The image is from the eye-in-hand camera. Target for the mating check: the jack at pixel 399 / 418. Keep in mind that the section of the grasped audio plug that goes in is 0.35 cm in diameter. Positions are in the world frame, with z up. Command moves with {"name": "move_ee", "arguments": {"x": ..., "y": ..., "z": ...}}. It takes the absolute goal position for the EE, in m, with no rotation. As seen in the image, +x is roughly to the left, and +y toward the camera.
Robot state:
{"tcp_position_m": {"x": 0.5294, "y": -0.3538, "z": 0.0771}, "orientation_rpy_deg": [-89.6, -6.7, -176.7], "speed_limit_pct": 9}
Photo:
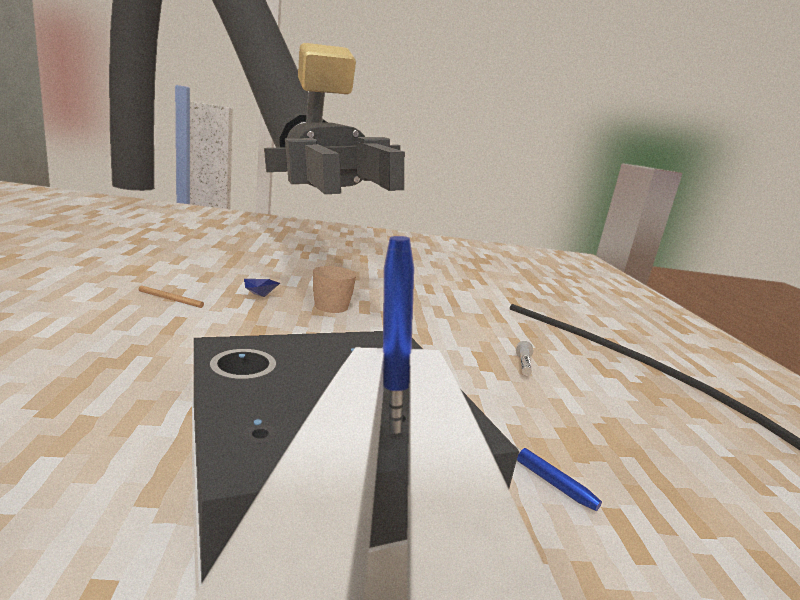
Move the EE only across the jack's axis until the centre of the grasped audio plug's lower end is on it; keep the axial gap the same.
{"name": "move_ee", "arguments": {"x": 0.5289, "y": -0.3679, "z": 0.0771}}
